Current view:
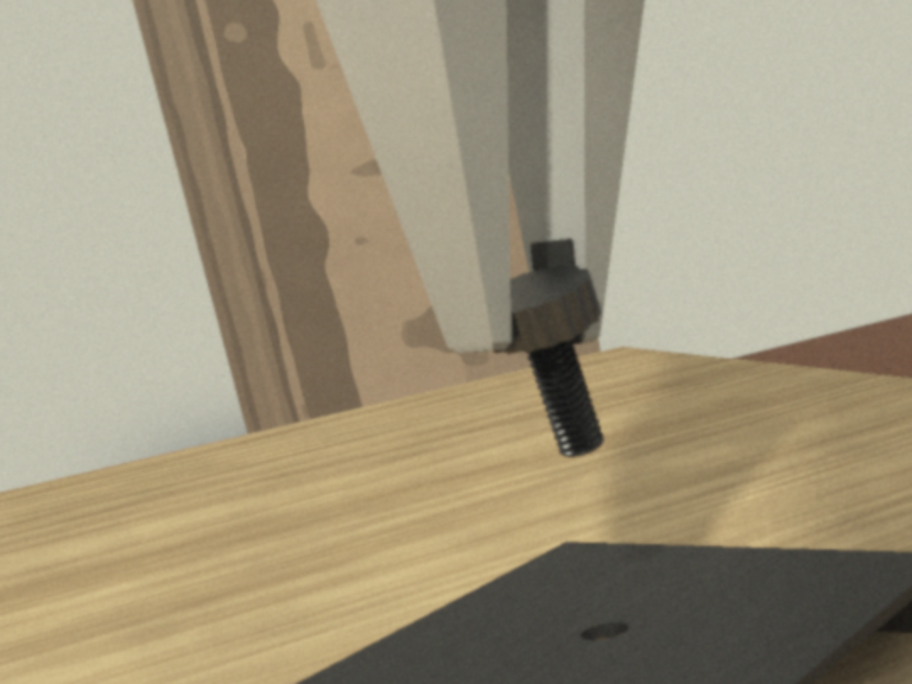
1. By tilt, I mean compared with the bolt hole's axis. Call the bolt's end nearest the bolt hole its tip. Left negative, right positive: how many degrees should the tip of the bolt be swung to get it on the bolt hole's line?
-7°
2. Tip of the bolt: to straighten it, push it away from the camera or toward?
Toward
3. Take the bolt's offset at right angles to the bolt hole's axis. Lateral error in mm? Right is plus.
2.7 mm
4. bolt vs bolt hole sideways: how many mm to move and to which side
2.7 mm, left
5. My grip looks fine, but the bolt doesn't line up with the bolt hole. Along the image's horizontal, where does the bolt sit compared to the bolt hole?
To the right of it.
